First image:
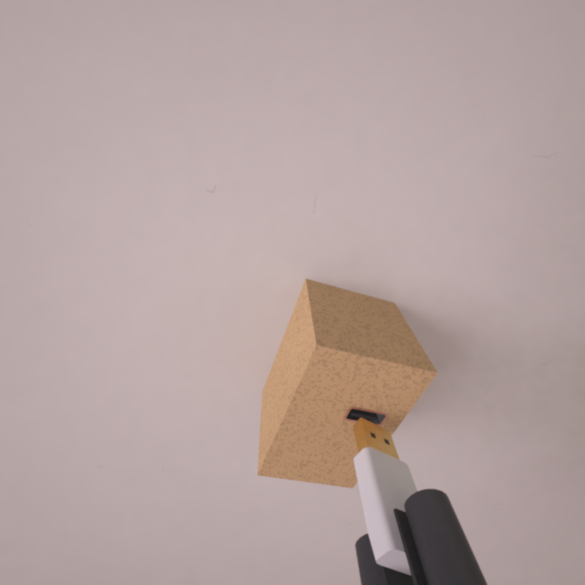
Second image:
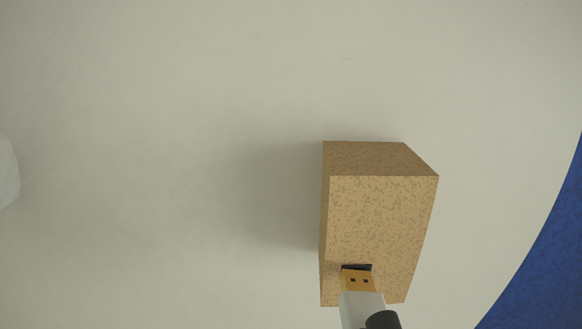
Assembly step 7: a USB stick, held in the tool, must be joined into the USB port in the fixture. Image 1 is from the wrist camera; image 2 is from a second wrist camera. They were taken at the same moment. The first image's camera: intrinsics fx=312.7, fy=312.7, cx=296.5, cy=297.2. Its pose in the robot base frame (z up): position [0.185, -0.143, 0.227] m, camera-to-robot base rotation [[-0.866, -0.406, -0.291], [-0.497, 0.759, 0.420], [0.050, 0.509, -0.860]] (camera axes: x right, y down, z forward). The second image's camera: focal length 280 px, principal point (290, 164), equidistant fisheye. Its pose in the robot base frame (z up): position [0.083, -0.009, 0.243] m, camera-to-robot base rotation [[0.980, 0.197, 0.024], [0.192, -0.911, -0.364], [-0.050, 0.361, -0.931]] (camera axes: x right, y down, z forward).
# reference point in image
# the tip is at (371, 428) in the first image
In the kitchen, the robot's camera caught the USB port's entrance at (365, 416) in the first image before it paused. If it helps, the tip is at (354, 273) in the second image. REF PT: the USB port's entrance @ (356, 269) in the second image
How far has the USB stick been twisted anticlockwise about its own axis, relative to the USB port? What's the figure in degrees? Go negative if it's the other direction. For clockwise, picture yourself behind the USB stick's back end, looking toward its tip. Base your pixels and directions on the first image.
-14
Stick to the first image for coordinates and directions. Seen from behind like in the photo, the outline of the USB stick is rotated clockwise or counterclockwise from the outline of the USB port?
clockwise
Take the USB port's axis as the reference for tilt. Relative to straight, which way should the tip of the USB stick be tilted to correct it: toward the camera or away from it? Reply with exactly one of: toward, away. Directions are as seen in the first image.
toward
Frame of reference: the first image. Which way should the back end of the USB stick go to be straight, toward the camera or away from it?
Away from the camera, by 6°.
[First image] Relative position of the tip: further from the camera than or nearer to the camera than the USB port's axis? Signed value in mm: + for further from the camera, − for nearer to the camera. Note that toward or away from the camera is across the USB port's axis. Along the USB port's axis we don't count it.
1.4
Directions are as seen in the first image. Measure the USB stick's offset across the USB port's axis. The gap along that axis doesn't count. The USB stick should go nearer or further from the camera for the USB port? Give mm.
Nearer, 1.4 mm.
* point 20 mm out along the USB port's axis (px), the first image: (383, 477)
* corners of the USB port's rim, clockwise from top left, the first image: (351, 408), (386, 414), (379, 425), (345, 418)
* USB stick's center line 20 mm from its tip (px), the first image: (388, 488)
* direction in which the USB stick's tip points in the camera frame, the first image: [-0.01, -0.43, 0.90]
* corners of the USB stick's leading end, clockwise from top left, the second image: (342, 268), (370, 270), (366, 278), (338, 275)
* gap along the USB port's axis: 3.5 mm
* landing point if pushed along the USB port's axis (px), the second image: (353, 267)
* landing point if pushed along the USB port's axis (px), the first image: (368, 419)
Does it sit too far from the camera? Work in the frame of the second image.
No.
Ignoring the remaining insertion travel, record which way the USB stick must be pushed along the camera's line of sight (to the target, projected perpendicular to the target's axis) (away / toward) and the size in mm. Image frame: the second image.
Away, 1.1 mm
